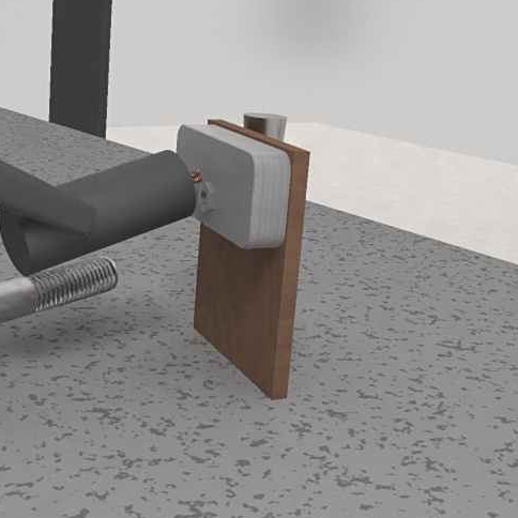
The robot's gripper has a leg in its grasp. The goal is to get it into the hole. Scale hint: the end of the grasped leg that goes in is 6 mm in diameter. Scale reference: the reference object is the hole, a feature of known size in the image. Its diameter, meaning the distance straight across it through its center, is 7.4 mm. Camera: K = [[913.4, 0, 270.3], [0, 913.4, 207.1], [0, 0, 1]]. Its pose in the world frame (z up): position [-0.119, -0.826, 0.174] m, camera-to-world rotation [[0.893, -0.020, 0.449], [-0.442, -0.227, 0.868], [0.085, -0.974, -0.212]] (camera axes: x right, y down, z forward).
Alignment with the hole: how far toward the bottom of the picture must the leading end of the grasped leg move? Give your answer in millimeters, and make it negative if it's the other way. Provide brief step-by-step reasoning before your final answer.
Tip at [199, 176], hole at [203, 197]
Gap along the axis ≈ 0.9 mm
Pushed straight in, it lands at [200, 175]
Its miss has a component of 21.8 px toward the top of the picture
Scale that way ≈ 2.11 px/mm
Offset = 21.8 / 2.11 = 10.3 mm
Answer: 10.3

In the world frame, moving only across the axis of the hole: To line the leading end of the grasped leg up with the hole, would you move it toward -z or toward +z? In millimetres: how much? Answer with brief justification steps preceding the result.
Move toward the bottom of the picture ≈ 10.3 mm, along [0.00, -0.21, -0.98]
Move further from the camera ≈ -2.9 mm, along [0.00, 0.98, -0.21]
z: 10.3 × -0.98 + -2.9 × -0.21 = -9.5 mm
Answer: 9.5 mm -z

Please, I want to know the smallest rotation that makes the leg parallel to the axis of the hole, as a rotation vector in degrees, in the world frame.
[0, 15, -10]

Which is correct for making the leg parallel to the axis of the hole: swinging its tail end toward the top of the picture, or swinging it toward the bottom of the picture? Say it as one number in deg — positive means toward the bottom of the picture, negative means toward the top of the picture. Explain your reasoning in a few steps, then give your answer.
Tip at [199, 176]
50 mm back along its center line: [105, 208]
If it were straight, that would be at [96, 176]
The difference has a component of 32.0 px toward the bottom of the picture
At about 2.23 px/mm, that's 32.0 / 2.23 = 14.3 mm
Its tail end leans asin(14.3 / 50) = 17° that way, so its tip points toward the top of the picture
Answer: -17

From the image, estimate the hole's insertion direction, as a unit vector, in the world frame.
[1.00, 0.00, 0.00]

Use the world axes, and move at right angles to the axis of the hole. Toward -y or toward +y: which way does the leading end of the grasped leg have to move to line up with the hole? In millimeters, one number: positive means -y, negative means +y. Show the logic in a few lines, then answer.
Move toward the bottom of the picture ≈ 10.3 mm, along [0.00, -0.21, -0.98]
Move further from the camera ≈ -2.9 mm, along [0.00, 0.98, -0.21]
y: 10.3 × -0.21 + -2.9 × 0.98 = -5.0 mm
Answer: 5.0

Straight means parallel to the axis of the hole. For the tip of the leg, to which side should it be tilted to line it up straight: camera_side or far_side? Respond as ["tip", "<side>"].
["tip", "camera_side"]

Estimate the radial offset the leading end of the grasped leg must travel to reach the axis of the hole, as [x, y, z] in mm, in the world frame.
[0.0, -5.1, -9.5]

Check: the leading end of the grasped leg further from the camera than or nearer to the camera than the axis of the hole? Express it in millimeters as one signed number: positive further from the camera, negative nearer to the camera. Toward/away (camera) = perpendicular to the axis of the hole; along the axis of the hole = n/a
2.9

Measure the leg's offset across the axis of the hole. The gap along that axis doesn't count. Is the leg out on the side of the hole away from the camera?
Yes
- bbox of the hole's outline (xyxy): [200, 189, 206, 205]
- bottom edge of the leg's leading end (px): [200, 181]
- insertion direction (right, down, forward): [0.89, -0.02, 0.45]
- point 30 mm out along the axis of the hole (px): [142, 198]
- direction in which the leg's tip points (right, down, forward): [0.79, -0.31, 0.53]
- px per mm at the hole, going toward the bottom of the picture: 2.1
